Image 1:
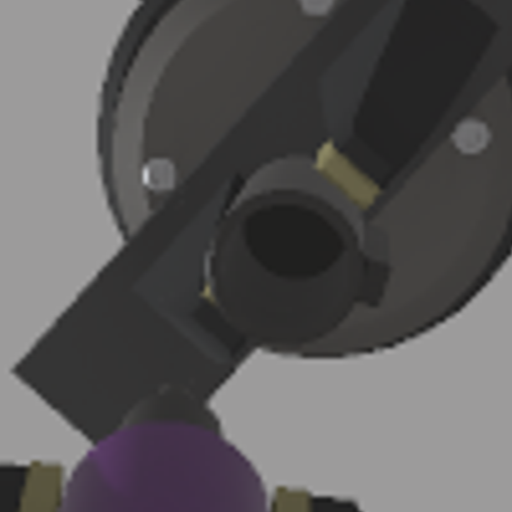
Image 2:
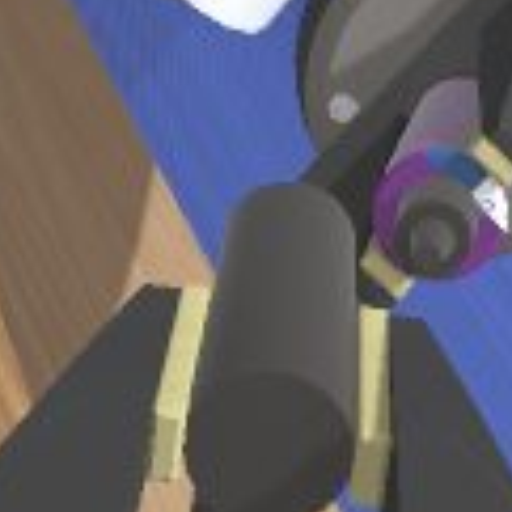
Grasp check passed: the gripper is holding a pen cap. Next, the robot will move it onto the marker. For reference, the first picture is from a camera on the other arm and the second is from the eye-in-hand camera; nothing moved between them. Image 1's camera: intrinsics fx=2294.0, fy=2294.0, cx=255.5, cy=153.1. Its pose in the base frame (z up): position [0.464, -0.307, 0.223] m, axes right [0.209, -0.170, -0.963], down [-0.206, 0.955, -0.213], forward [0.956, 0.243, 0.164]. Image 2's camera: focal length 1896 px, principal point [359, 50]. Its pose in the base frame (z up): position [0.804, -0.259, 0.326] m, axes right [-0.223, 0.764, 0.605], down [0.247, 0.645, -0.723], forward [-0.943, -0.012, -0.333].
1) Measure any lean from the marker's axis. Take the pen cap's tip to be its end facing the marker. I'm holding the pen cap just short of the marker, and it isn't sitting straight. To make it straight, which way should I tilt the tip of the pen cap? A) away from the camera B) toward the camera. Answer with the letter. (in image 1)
A
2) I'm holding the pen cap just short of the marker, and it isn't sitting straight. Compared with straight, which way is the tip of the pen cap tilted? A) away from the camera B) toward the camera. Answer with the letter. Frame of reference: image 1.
B
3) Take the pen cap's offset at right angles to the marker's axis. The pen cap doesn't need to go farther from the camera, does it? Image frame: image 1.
Yes, it does.
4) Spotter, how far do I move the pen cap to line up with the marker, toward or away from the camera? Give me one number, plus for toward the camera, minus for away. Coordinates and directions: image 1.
-10 mm
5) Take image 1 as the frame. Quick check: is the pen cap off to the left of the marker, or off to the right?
It's off to the right.
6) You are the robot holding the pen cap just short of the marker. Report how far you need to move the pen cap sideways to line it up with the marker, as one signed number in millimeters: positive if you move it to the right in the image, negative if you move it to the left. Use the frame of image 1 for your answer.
-9 mm
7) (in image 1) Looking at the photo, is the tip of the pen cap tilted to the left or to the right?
To the left.
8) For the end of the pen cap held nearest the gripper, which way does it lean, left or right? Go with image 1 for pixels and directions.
right
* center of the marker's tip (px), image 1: [174, 397]
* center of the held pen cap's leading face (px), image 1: [285, 268]
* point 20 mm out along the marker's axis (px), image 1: [181, 318]
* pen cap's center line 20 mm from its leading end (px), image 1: [291, 243]
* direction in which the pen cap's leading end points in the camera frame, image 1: [-0.04, 0.06, -1.00]
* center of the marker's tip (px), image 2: [427, 257]
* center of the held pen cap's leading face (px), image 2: [289, 242]
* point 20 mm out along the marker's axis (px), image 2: [416, 301]
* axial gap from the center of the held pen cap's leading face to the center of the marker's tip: 3 mm
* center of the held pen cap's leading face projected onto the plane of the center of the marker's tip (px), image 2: [293, 236]
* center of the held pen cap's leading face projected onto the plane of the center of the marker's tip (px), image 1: [285, 279]
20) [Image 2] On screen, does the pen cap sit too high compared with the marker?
Yes
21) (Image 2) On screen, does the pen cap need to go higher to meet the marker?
No
